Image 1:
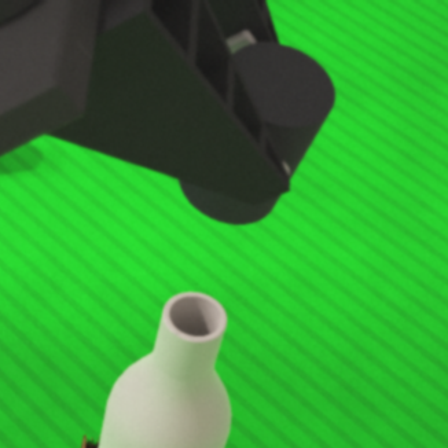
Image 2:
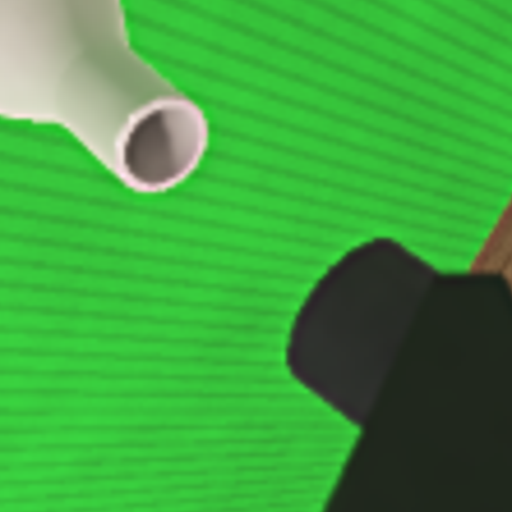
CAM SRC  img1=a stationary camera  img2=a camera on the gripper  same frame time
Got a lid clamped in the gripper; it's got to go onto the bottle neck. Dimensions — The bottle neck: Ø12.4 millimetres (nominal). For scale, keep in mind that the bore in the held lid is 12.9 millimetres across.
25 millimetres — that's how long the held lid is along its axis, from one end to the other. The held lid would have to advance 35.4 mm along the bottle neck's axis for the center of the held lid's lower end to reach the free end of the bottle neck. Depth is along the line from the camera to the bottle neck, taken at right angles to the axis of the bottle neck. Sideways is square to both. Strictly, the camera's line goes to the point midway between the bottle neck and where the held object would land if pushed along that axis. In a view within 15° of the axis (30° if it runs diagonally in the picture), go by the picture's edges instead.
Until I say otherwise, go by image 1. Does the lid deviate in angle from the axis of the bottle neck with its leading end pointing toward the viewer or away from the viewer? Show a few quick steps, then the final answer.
If it were straight, the lid would be seen about 45° from end-on
It's seen about 43° from end-on
Its rear end leans 45 - 43 = 2° toward the viewer, so its leading end points away from the viewer
Final answer: away

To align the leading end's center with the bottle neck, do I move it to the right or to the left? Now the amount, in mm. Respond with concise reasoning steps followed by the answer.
Leading end at (227, 185), bottle neck at (195, 316)
Gap along the axis ≈ 35.4 mm
Pushed straight on, it lands at (193, 311)
Its miss has a component of 2.9 px to the left
Scale that way ≈ 5.22 px/mm
Offset = 2.9 / 5.22 = 0.6 mm
Final answer: 0.6 mm right

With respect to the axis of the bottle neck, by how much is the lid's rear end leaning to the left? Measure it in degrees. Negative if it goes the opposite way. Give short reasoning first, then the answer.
Leading end at (227, 185)
20 mm back along its center line: (268, 106)
If it were straight, that would be at (250, 97)
The difference has a component of 19.5 px to the right
At about 6.42 px/mm, that's 19.5 / 6.42 = 3.0 mm
Its rear end leans asin(3.0 / 20) = 9° that way, so its leading end points to the left
Final answer: -9
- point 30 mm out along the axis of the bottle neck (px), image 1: (223, 211)
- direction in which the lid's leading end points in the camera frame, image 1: [-0.12, 0.52, 0.84]
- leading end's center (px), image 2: (345, 310)
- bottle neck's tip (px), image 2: (162, 146)
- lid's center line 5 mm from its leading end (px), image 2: (381, 336)
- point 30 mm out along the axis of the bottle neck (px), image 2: (318, 286)
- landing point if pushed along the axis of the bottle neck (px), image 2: (158, 140)
